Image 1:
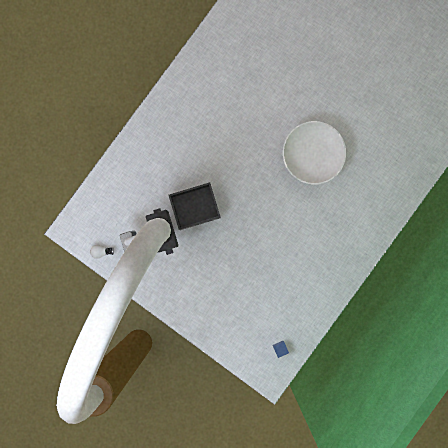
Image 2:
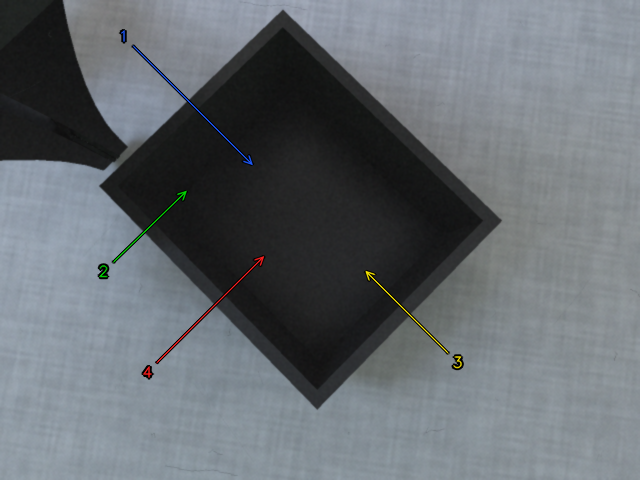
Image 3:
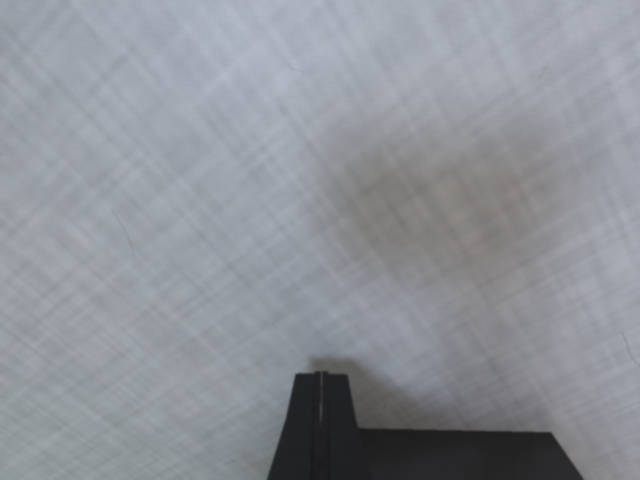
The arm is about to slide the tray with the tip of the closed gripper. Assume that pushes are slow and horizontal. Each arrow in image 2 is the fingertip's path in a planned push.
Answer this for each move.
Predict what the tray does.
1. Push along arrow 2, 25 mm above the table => It slides, and turns clockwise by about 15° (seen from above).
